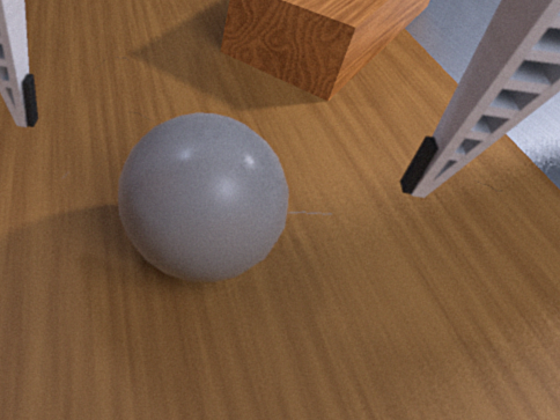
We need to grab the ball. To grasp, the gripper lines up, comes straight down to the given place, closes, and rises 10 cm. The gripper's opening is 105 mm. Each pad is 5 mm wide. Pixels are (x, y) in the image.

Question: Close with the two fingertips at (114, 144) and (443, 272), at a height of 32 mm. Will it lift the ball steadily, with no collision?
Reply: Yes.
